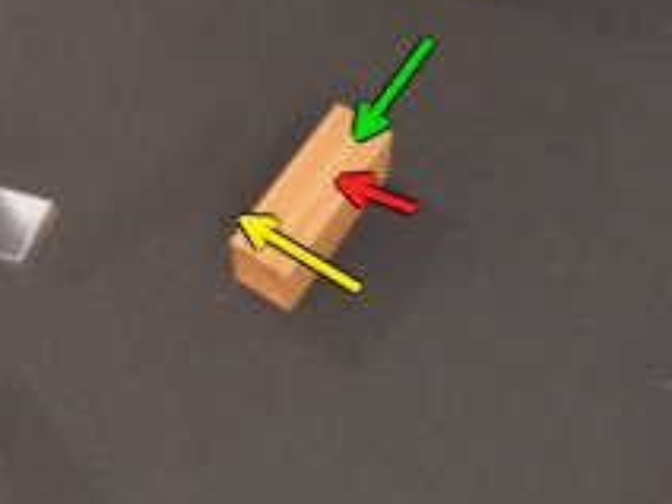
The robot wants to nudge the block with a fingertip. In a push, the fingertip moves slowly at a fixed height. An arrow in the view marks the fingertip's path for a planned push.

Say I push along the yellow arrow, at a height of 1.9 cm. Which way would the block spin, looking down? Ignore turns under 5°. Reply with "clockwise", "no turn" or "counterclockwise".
clockwise
